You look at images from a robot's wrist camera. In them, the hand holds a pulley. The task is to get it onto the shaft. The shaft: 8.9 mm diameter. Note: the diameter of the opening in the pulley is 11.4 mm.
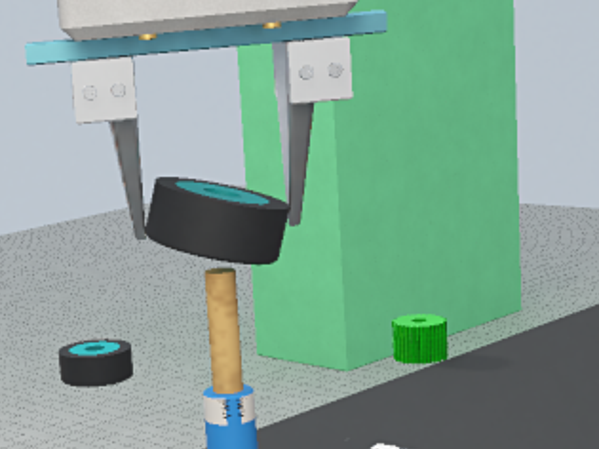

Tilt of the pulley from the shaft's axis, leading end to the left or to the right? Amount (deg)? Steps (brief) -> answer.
Leading end at [210, 247]
10 mm back along its center line: [217, 214]
If it were straight, that would be at [208, 213]
The difference has a component of 9.3 px to the right
At about 3.45 px/mm, that's 9.3 / 3.45 = 2.7 mm
Its back end leans asin(2.7 / 10) = 16° that way, so its leading end points to the left
Answer: 16° left

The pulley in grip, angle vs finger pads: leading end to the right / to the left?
left

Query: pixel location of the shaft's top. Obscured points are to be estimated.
[219, 270]

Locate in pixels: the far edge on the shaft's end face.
[219, 267]

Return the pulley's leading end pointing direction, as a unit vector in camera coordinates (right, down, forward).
[-0.18, 0.96, 0.23]

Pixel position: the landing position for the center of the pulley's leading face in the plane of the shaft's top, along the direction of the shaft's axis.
[212, 267]
